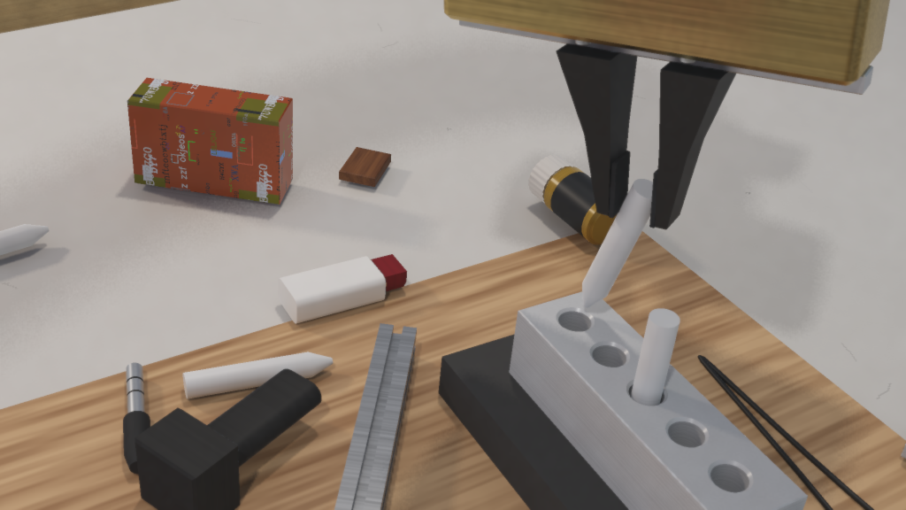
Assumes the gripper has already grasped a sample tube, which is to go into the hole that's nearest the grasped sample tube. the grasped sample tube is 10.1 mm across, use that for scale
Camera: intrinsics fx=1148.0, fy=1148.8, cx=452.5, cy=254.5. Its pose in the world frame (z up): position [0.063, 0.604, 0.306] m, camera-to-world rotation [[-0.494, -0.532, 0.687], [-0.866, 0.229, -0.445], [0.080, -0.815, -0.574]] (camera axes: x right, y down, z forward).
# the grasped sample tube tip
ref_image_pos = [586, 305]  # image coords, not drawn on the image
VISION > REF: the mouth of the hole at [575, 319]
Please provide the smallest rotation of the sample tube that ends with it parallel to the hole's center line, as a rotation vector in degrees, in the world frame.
[-6, 13, 0]
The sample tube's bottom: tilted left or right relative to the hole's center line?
Left
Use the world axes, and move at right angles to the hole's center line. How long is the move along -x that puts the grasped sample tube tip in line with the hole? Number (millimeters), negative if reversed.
0.9
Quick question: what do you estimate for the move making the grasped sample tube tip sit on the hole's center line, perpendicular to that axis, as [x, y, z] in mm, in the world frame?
[-0.9, 4.8, 0.0]
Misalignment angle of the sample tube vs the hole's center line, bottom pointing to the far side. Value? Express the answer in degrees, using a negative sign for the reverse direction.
6.0
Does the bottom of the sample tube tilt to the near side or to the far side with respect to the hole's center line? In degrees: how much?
6.0 deg to the far side
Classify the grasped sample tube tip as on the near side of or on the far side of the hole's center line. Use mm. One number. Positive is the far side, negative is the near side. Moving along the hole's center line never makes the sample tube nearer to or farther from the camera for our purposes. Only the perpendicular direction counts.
3.8
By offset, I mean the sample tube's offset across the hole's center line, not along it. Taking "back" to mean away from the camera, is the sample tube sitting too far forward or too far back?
too far back
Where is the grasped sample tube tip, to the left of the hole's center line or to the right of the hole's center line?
Right
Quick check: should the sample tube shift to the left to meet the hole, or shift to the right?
It should shift to the left.
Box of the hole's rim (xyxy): [558, 309, 591, 329]
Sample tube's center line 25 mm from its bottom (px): [611, 257]
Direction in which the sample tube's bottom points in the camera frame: [-0.27, 0.69, 0.67]
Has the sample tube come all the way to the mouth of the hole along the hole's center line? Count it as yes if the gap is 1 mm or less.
No
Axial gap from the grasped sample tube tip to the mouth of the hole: 4.4 mm
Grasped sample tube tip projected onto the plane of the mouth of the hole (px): [584, 314]
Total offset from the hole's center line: 4.9 mm
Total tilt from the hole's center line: 14.1 deg
